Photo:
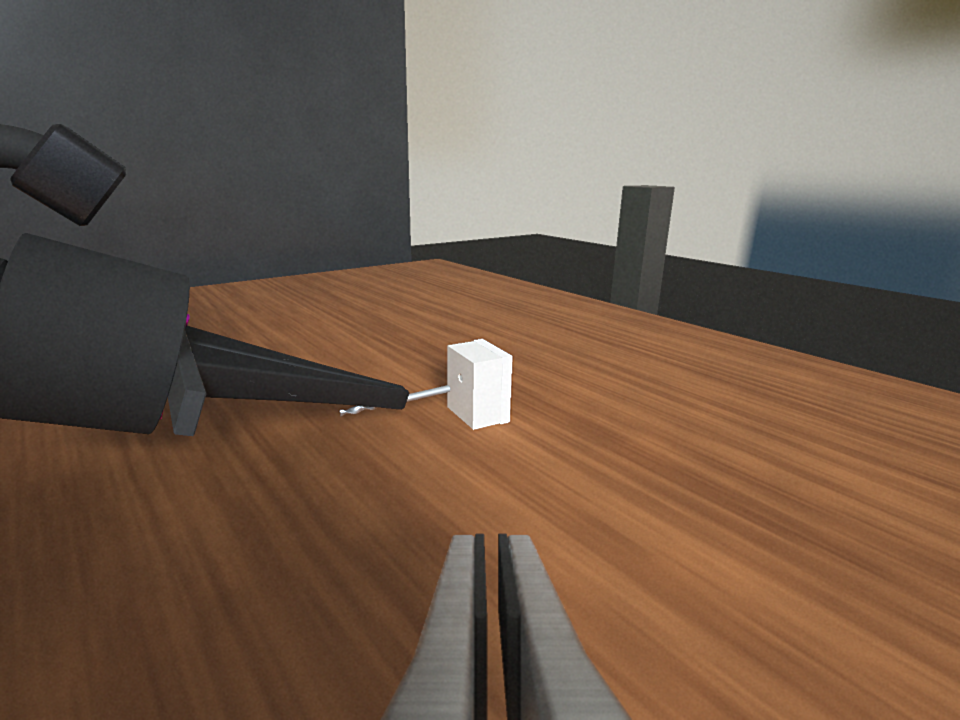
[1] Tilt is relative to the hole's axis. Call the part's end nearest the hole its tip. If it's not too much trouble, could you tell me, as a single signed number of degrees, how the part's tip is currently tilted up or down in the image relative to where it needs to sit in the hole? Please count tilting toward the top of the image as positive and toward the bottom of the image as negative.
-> +2°

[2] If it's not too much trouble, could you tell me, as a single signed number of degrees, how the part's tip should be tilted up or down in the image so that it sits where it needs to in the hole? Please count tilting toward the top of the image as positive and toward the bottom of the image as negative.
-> -2°

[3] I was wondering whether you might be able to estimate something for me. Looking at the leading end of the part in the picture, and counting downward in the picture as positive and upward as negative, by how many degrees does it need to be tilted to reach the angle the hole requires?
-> +2°

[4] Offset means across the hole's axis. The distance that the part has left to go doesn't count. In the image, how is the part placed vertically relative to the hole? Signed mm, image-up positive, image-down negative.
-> -4.3 mm

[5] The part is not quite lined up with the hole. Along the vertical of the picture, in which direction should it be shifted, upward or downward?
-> Upward

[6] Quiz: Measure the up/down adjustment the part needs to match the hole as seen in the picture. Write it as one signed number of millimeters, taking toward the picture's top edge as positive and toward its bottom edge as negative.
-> +4.3 mm

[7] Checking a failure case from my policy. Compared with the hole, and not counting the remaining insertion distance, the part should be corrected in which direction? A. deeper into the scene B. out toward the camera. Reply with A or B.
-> B

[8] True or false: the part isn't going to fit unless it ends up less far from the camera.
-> True
